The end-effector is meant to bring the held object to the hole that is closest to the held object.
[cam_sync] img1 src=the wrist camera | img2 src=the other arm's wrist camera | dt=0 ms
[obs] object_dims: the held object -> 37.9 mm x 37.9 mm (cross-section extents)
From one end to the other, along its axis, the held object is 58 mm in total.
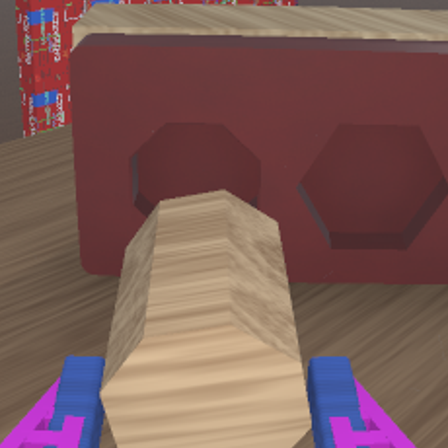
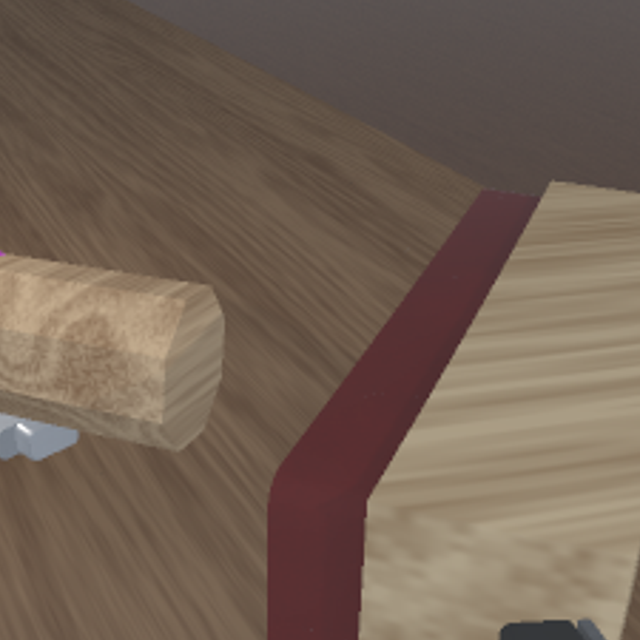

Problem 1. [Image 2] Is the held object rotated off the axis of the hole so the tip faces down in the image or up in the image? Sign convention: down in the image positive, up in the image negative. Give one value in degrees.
-2

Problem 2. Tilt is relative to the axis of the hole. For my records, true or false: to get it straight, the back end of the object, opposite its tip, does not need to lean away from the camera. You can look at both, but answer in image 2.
False

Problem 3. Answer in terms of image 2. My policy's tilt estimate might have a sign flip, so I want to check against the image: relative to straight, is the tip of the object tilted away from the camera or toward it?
The tip is tilted away from the camera.

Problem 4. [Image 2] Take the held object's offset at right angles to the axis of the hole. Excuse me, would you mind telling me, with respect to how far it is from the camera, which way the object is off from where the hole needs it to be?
Too near the camera

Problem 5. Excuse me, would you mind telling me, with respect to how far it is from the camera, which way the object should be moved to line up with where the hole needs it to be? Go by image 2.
Farther from the camera
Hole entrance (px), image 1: (194, 184)
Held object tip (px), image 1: (207, 262)
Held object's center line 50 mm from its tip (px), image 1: (207, 385)
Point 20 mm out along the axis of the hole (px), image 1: (188, 212)
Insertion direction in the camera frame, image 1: [0.07, -0.31, 0.95]
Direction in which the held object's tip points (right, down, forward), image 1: [0.00, -0.31, 0.95]
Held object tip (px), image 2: (195, 368)
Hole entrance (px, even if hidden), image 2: (434, 416)
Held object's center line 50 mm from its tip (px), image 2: (16, 335)
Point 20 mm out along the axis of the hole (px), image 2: (353, 400)
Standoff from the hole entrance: 57.7 mm
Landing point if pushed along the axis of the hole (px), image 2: (426, 416)
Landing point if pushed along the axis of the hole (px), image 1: (220, 172)
